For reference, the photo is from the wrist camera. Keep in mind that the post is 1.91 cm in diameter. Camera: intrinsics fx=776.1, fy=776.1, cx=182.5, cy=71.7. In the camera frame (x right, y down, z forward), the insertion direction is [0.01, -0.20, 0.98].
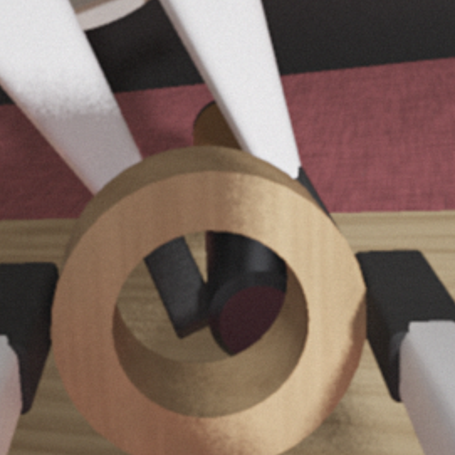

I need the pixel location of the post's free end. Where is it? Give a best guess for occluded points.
(260, 323)
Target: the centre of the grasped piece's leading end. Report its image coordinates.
(201, 281)
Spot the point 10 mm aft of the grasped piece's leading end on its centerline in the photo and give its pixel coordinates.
(208, 313)
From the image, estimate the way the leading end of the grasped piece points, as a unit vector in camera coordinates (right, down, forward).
[-0.07, -0.14, 0.99]
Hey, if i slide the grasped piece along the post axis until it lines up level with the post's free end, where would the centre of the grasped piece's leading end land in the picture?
(199, 203)
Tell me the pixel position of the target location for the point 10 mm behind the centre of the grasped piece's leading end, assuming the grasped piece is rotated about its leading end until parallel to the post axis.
(202, 318)
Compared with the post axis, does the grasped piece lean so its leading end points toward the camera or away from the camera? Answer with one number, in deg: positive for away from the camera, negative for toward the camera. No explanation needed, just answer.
3
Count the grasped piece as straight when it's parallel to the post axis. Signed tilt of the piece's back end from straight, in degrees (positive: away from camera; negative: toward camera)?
-3°
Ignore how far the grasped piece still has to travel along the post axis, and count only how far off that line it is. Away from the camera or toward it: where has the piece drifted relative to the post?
Toward it
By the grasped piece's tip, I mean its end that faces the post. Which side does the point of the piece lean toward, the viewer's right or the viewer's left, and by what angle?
The viewer's left, 5°
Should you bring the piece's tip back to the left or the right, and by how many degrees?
The right, 5°
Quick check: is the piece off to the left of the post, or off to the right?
It's off to the left.
